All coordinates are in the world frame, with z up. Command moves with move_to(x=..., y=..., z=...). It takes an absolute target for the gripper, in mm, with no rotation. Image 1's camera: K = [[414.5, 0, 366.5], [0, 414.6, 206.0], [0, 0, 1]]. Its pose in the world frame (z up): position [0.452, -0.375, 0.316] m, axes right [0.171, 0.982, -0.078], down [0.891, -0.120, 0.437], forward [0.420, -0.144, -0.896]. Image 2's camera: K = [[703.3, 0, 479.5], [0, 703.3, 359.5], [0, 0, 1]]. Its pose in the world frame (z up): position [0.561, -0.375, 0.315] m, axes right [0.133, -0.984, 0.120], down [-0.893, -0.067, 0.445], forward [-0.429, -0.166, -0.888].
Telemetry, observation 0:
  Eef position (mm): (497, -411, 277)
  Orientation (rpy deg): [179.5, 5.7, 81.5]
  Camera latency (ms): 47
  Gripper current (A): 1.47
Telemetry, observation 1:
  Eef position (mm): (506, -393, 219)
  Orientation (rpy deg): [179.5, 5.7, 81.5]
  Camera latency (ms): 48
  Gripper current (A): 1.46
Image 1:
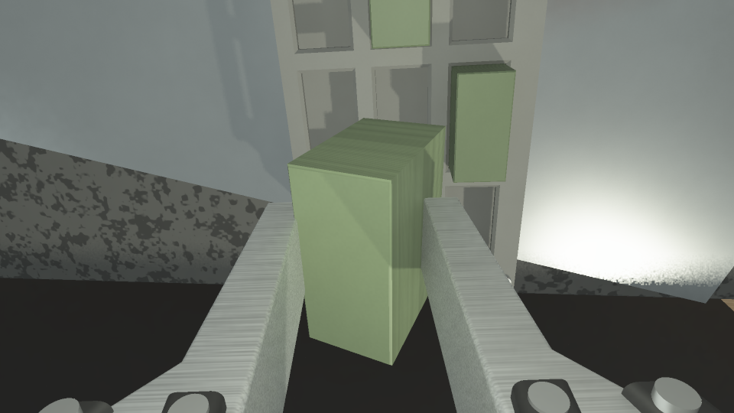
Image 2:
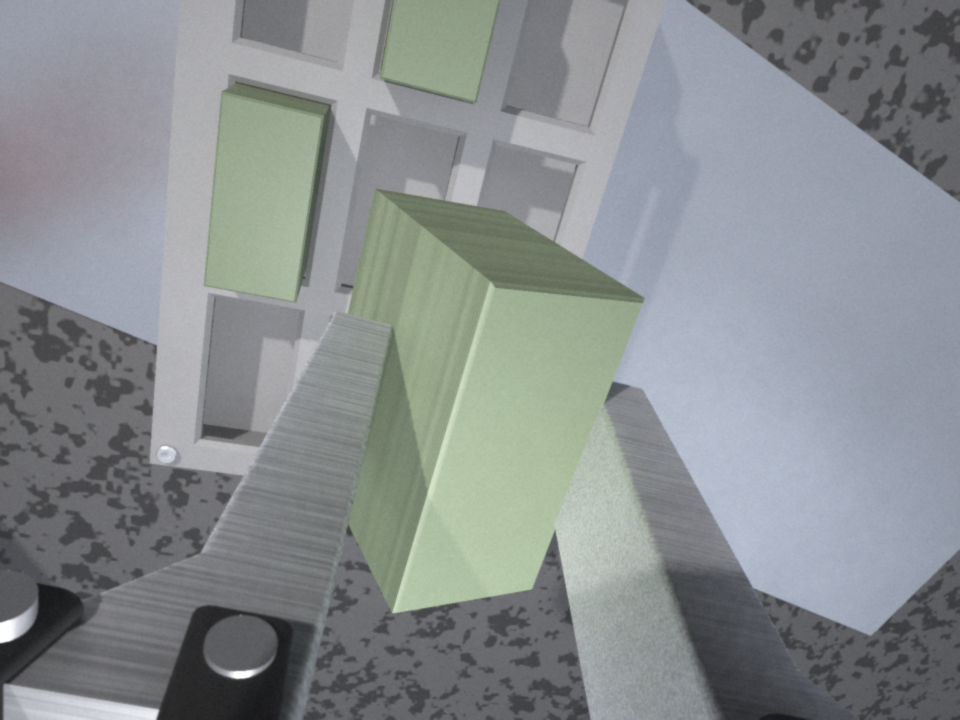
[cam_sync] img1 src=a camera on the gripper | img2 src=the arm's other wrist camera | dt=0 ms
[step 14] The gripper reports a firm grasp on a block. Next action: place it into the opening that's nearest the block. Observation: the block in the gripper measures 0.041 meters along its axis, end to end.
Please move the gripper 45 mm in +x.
move_to(x=551, y=-393, z=219)
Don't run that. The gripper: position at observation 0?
(497, -411, 277)
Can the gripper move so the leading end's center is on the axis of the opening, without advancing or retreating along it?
move_to(x=504, y=-393, z=219)
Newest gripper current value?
1.46 A
